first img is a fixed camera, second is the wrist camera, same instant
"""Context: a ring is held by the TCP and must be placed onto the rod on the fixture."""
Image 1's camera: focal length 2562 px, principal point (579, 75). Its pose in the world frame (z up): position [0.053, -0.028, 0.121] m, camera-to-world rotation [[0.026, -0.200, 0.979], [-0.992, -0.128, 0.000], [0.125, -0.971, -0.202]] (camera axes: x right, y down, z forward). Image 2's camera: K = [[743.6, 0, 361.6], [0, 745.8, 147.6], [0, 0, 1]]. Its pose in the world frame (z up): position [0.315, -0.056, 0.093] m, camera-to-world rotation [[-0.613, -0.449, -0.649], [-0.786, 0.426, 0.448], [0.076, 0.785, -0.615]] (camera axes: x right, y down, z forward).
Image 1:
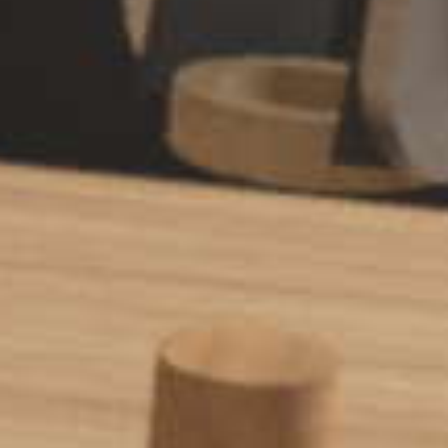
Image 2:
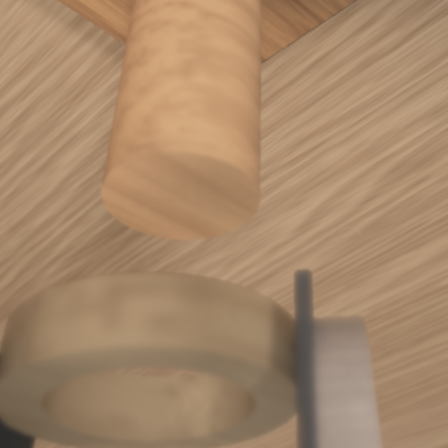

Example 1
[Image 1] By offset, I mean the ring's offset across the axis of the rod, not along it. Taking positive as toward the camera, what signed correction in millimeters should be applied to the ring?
+3 mm

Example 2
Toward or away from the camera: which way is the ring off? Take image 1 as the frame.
Away from the camera

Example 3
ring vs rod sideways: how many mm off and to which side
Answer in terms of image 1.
3 mm, right

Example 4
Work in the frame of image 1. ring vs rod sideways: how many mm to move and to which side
3 mm, left
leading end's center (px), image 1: (308, 154)
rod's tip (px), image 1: (250, 352)
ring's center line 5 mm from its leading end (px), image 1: (313, 100)
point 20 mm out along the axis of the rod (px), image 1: (273, 137)
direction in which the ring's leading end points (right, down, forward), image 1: [-0.13, 0.97, 0.20]
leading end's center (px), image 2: (158, 339)
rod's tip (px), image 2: (182, 199)
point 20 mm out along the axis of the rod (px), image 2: (166, 381)
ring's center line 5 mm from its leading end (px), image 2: (153, 395)
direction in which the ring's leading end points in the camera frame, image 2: [-0.08, -0.79, 0.61]
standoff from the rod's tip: 18 mm
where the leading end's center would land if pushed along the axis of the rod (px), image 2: (174, 174)
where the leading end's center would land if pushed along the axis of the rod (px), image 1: (287, 345)

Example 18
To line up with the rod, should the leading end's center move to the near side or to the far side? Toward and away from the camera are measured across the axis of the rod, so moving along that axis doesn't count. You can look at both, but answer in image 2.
far side
